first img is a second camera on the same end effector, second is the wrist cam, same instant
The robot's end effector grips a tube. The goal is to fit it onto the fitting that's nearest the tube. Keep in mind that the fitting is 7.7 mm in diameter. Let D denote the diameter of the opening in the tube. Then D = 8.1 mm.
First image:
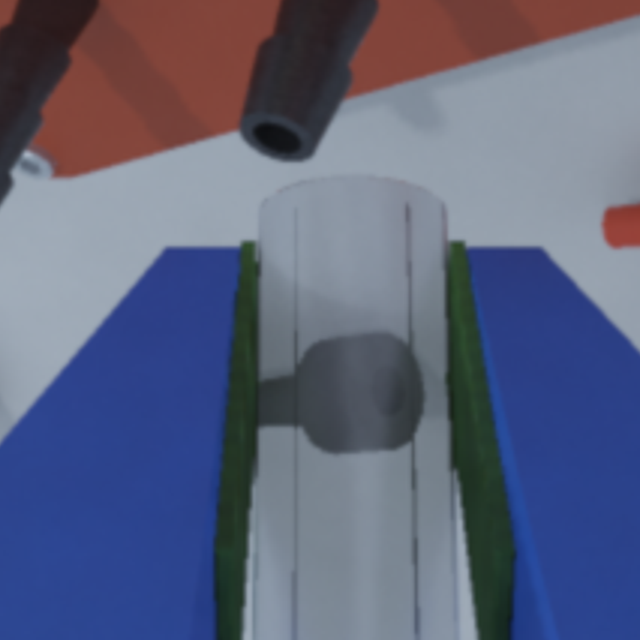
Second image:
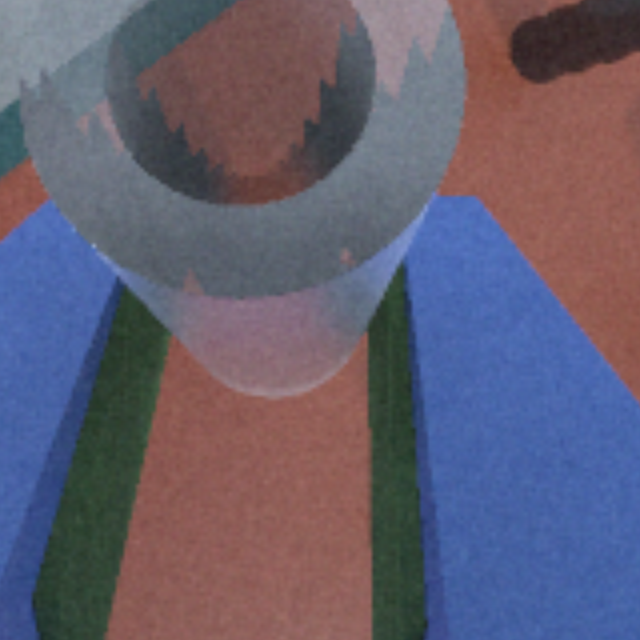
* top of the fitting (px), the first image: x=277, y=138
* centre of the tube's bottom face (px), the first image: x=352, y=210
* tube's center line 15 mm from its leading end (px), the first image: x=354, y=415
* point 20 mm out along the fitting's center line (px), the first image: x=187, y=372
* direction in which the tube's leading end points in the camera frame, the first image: [0.00, -0.91, 0.42]
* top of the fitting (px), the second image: x=345, y=302
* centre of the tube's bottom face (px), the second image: x=273, y=306
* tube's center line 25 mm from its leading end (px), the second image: x=264, y=240
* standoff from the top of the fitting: 4.6 mm
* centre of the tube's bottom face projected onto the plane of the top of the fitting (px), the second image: x=257, y=303
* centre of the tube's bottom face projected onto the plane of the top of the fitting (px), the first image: x=370, y=159

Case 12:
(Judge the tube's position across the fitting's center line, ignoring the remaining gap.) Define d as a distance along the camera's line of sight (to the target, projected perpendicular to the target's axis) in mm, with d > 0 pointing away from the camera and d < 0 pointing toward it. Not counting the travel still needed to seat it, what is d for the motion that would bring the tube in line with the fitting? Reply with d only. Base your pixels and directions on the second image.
7.1

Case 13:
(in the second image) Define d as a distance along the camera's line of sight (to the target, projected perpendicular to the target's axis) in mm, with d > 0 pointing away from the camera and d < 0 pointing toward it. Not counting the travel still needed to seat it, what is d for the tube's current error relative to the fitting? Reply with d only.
-7.1

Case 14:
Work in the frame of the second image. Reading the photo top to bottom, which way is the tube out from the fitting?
Toward the bottom

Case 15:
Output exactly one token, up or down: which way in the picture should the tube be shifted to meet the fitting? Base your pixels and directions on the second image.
up

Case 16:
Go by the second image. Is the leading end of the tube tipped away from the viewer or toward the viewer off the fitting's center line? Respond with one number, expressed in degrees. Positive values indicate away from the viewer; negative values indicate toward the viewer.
18

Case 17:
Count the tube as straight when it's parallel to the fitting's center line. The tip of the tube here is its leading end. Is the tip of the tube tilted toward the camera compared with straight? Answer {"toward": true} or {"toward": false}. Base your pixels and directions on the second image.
{"toward": false}

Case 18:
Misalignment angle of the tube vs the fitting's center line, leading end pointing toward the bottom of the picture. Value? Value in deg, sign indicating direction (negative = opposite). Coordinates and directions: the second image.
8

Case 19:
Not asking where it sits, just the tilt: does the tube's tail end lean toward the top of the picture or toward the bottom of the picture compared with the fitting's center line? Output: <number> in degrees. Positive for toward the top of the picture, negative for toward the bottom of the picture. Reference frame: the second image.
8
